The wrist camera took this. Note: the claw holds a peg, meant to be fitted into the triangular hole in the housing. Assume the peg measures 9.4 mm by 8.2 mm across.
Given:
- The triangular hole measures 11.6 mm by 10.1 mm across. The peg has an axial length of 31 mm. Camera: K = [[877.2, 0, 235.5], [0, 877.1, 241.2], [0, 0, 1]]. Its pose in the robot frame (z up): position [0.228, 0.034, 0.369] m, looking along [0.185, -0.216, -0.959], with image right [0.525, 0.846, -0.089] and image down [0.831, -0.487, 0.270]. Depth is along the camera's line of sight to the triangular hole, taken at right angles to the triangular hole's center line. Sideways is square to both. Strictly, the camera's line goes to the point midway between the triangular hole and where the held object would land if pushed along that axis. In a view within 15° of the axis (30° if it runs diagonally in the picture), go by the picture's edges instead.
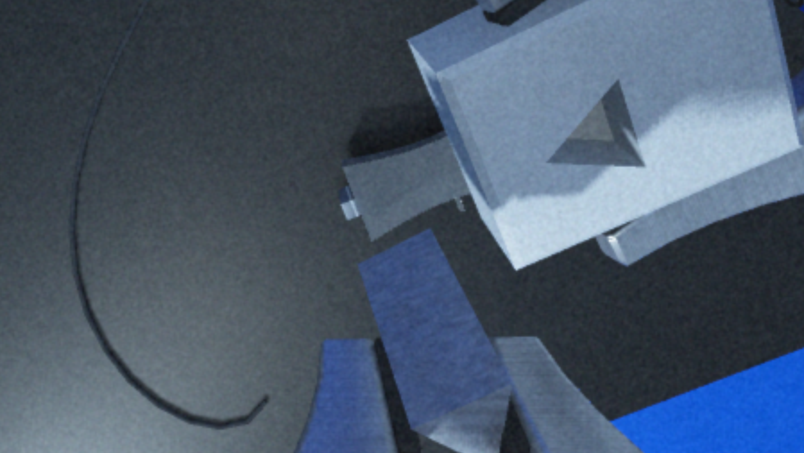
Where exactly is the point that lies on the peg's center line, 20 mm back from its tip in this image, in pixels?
(444, 360)
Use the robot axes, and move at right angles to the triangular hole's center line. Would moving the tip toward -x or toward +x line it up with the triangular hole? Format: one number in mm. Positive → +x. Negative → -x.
-1.9
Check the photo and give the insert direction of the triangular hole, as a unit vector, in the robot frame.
[-0.22, 0.00, -0.97]
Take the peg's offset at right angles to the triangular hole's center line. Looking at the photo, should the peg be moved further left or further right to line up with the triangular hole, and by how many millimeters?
Further right, 26.2 mm
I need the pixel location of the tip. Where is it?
(403, 264)
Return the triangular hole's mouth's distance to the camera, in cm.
10.6 cm
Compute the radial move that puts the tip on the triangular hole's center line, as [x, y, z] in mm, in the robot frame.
[-1.9, 26.1, 0.4]
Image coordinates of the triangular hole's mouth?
(603, 137)
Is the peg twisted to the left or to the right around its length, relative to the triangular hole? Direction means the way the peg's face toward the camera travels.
Right
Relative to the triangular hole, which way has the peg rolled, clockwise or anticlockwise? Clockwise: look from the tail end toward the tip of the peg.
Clockwise
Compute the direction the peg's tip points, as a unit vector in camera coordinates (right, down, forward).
[-0.03, -0.45, 0.89]
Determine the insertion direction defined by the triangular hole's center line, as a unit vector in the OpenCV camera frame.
[-0.03, -0.45, 0.89]
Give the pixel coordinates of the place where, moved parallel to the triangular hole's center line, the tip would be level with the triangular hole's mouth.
(402, 263)
